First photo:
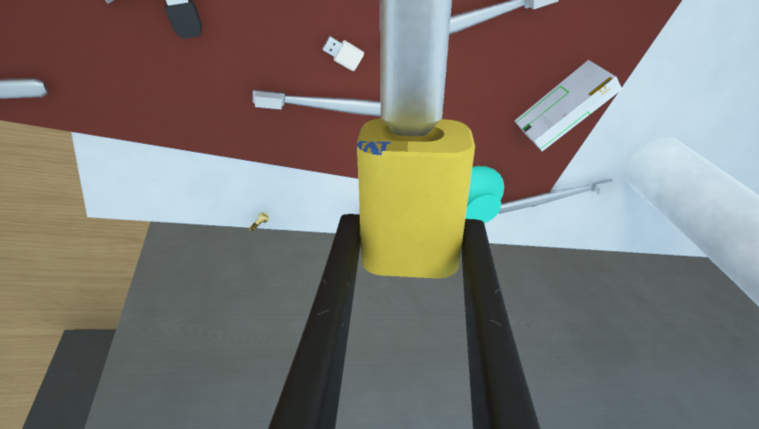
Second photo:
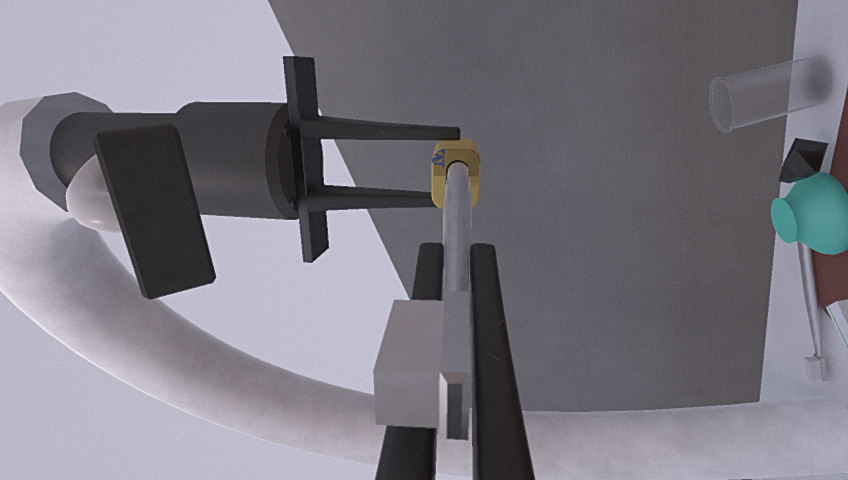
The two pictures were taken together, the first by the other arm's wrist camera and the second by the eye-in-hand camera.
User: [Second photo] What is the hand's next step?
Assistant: It's lined up and straight, so guide it straight in.
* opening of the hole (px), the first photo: (411, 132)
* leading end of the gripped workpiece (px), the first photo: (410, 131)
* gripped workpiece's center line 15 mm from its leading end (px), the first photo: (413, 67)
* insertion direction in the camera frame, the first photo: [0.00, 0.83, 0.56]
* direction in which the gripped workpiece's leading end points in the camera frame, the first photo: [0.01, 0.82, 0.57]
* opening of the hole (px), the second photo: (457, 177)
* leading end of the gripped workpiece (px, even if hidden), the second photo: (458, 177)
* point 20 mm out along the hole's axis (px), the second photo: (457, 188)
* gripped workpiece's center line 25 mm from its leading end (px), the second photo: (457, 190)
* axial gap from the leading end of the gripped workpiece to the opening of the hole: 0.2 mm
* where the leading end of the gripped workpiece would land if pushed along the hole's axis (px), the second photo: (458, 177)
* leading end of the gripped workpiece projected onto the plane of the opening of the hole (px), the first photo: (410, 132)
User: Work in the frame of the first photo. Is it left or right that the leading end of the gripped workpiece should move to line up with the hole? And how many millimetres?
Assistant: 0.3 mm right
